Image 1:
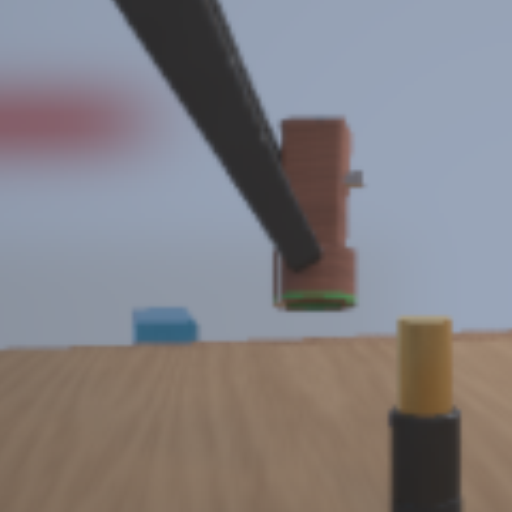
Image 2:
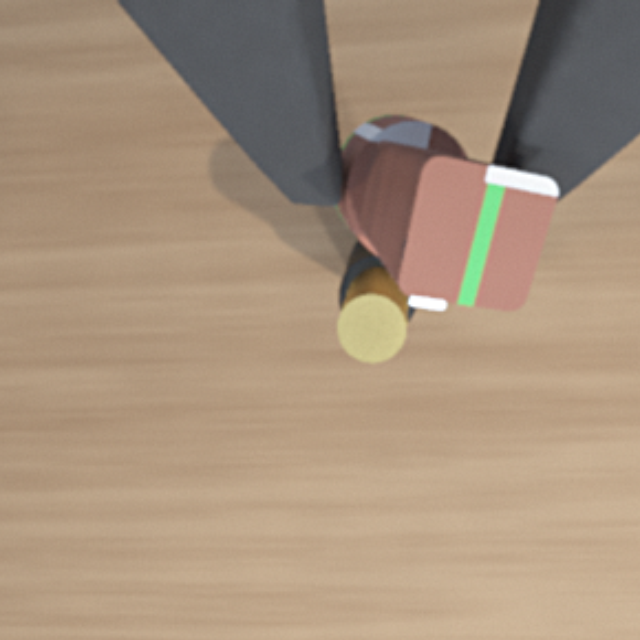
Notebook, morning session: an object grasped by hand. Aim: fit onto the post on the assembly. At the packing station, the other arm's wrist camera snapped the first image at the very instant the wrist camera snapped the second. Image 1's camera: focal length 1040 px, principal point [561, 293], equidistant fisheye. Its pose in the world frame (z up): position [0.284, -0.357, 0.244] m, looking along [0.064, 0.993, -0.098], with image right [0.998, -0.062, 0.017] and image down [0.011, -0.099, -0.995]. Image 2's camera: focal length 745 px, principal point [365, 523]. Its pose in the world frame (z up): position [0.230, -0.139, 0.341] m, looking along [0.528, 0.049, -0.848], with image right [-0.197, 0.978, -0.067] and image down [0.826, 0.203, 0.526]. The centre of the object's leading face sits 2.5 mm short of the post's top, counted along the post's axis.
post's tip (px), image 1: [424, 318]
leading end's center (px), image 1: [314, 306]
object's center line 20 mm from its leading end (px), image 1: [315, 214]
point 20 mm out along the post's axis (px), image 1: [425, 223]
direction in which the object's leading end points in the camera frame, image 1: [0.04, 0.99, -0.17]
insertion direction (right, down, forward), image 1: [-0.02, 0.99, 0.10]
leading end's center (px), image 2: [391, 182]
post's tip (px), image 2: [371, 329]
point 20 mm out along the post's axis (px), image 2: [363, 370]
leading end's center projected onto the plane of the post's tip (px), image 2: [392, 180]
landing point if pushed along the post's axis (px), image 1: [314, 317]
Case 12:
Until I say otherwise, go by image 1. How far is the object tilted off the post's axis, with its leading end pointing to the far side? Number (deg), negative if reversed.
-16
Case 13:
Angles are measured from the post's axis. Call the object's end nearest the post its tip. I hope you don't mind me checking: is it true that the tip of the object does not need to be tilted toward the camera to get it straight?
Yes
